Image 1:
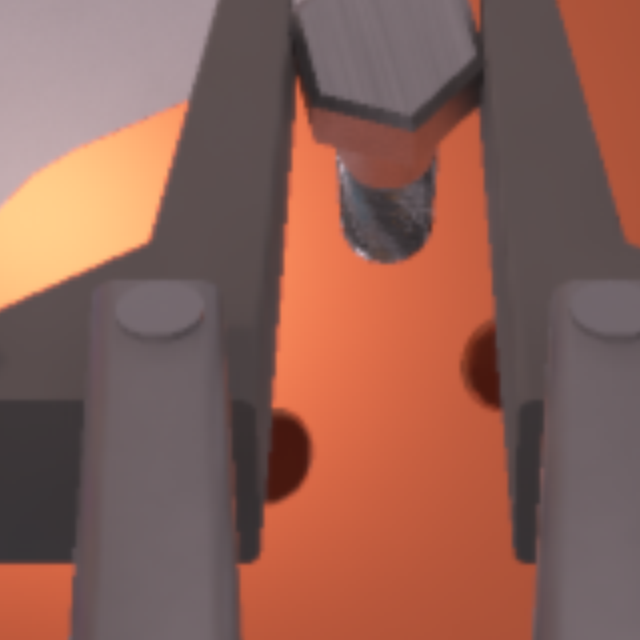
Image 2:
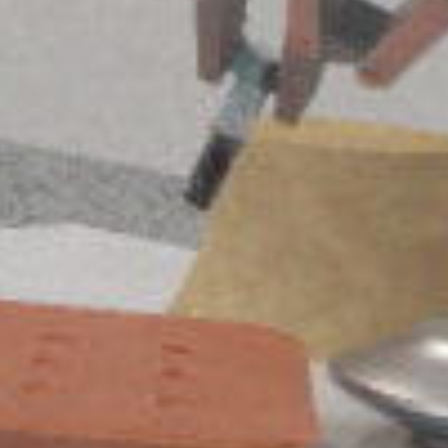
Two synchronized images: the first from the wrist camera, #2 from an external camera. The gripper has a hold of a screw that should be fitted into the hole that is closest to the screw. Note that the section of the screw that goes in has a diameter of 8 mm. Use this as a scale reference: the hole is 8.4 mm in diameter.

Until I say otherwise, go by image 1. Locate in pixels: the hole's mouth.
(507, 362)
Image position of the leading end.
(386, 220)
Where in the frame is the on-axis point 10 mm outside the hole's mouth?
(472, 333)
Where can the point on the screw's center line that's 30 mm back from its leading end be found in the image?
(386, 74)
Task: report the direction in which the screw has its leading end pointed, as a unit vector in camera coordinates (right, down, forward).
[0.00, 0.49, 0.87]
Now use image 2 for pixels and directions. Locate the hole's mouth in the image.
(177, 349)
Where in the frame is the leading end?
(193, 204)
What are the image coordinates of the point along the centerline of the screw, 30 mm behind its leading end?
(256, 79)
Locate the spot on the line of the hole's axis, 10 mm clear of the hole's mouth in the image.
(181, 302)
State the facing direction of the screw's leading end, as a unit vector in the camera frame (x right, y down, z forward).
[-0.42, 0.89, 0.19]
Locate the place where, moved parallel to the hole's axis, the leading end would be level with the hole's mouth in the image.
(181, 346)
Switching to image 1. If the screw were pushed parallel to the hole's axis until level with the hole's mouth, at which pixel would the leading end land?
(503, 322)
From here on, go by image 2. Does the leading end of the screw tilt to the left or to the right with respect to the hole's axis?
Left
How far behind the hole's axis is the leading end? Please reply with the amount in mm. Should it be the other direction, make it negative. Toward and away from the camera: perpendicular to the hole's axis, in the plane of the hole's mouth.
4
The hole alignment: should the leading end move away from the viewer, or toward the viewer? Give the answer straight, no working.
Toward
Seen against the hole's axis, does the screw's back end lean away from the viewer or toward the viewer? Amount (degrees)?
Toward, 6 degrees
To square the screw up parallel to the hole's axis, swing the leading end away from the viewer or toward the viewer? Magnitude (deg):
Toward, 6 degrees
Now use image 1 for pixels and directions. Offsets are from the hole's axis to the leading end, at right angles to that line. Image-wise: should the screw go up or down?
Down
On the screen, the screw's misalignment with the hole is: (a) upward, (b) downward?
(a) upward
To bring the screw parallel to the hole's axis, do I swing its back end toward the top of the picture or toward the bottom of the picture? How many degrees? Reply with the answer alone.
0 degrees
